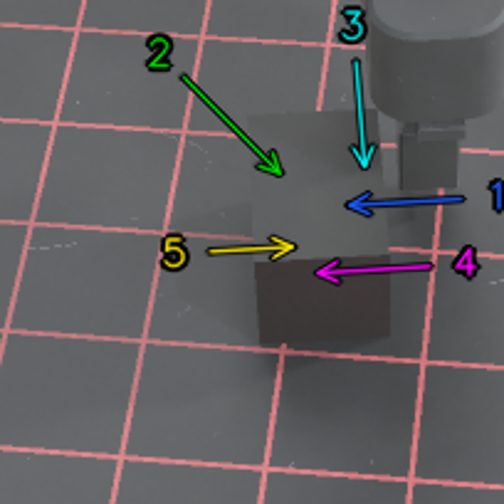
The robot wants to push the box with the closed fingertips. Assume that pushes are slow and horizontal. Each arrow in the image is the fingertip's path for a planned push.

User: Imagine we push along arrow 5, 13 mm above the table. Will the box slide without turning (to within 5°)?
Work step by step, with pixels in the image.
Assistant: The push goes from (209, 251) to (292, 246).
In the image, it goes mostly right.
The center of mass is at (318, 225). Projected to the push's height, it's at (319, 245).
The push's line passes through the center of mass.
Pushing right, through the center of mass, slides it with almost no turn.
Answer: Yes.
